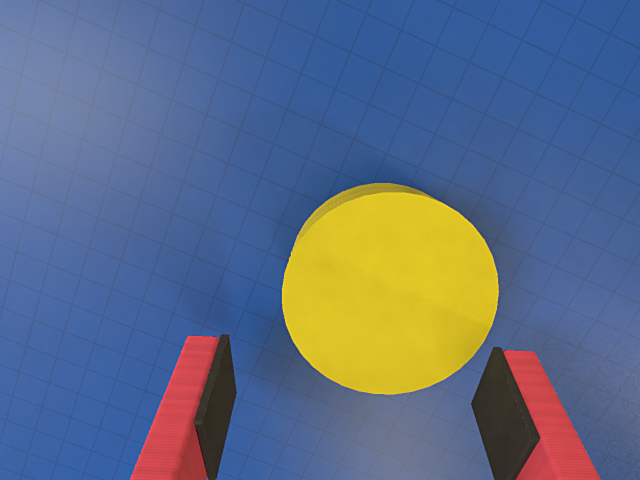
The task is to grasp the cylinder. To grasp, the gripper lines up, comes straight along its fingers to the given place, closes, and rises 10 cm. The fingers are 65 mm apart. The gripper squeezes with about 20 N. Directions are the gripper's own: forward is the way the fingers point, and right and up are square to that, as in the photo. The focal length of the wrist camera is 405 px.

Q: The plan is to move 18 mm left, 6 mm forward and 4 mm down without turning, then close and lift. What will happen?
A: A finger hits the cylinder on the way in.

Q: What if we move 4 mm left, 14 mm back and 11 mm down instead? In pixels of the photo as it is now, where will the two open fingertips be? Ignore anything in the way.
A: (209, 438) and (469, 451)
